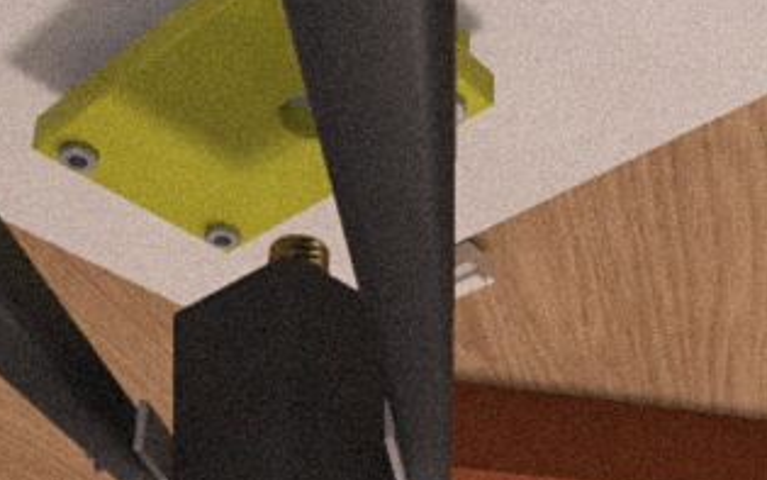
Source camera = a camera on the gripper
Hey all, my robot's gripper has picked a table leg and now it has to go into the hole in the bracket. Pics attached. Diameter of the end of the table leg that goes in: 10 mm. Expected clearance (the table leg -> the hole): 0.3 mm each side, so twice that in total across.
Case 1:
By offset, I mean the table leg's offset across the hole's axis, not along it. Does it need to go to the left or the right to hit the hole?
right

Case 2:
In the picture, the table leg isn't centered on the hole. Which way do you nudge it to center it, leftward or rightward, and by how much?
Rightward, 0.8 mm

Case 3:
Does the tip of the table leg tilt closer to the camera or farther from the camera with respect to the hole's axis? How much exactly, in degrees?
0°

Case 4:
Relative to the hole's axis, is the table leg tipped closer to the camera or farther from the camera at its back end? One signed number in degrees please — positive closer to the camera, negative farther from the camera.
0

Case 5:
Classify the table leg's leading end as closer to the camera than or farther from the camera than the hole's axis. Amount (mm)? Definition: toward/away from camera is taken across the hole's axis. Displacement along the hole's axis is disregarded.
Farther, 9.3 mm
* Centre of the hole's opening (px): (311, 120)
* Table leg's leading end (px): (299, 249)
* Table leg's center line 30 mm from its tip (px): (290, 416)
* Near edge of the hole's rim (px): (312, 98)
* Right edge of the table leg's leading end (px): (329, 252)
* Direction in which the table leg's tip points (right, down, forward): [-0.03, -0.92, 0.40]
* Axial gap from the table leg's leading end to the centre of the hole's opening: 18.8 mm
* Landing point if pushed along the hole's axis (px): (304, 155)
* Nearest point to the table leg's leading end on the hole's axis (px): (306, 216)
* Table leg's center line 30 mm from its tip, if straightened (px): (290, 416)
